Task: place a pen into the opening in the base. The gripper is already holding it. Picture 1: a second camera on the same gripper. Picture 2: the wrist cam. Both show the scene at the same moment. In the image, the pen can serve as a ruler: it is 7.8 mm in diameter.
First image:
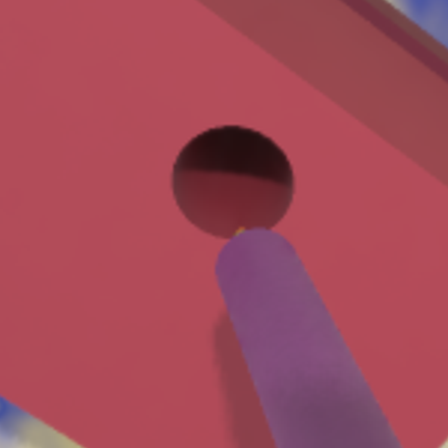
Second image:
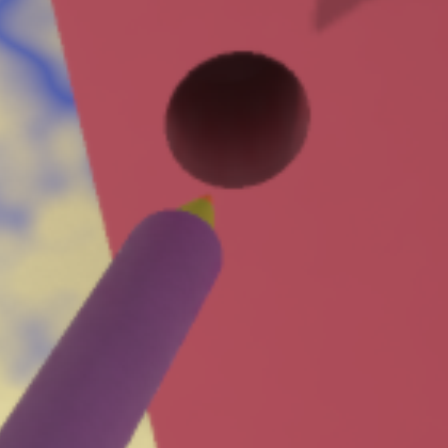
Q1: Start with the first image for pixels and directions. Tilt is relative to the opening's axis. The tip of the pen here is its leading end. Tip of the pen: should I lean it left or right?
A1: Right.

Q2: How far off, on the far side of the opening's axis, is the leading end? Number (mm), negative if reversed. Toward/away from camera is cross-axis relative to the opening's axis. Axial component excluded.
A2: -2.6

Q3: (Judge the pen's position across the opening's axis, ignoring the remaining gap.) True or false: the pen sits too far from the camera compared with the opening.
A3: False

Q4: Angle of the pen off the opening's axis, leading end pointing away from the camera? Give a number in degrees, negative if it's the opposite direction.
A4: 9
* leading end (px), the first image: (241, 232)
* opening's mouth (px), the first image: (233, 183)
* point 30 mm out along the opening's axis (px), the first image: (214, 287)
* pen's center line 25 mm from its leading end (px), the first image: (271, 299)
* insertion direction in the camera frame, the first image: [-0.12, -0.41, 0.91]
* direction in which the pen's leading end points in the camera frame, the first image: [-0.28, -0.29, 0.92]
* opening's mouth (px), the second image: (236, 121)
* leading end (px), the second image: (208, 198)
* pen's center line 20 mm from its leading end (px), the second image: (159, 279)
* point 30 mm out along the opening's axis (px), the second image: (248, 229)
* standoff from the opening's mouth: 20.9 mm
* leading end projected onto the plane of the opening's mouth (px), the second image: (203, 126)
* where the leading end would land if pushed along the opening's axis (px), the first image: (251, 164)
